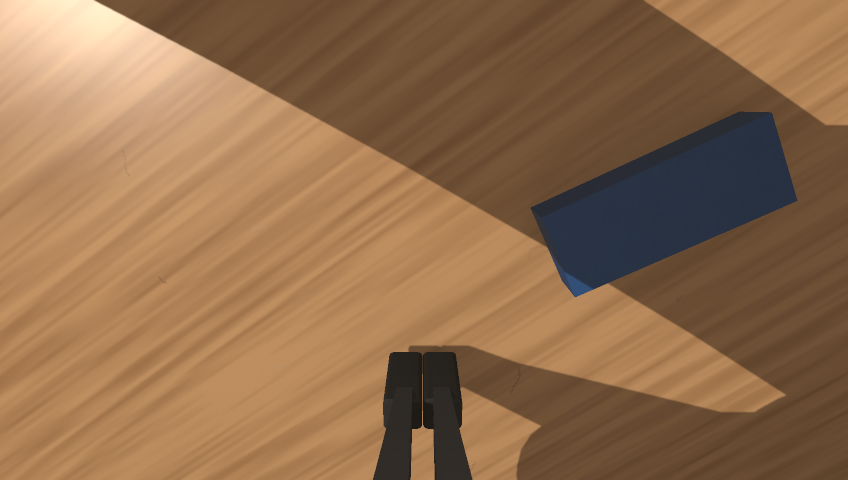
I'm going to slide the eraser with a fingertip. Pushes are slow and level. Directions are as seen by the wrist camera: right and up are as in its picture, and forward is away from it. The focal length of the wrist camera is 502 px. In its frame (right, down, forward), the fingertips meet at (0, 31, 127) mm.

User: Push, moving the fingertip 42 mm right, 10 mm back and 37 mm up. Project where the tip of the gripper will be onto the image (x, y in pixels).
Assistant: (601, 215)

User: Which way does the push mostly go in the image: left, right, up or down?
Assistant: right

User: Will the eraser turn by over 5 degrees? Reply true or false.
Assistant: true

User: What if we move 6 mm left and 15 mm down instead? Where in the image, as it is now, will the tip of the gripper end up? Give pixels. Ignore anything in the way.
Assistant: (398, 422)

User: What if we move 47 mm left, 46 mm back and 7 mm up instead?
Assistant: (130, 392)
